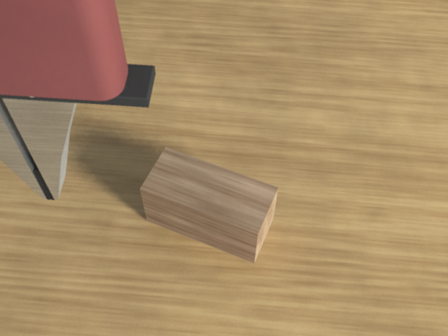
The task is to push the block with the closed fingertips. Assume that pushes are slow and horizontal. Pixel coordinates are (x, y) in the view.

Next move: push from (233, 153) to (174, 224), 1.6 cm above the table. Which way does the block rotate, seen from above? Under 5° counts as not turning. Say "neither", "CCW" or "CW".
CCW
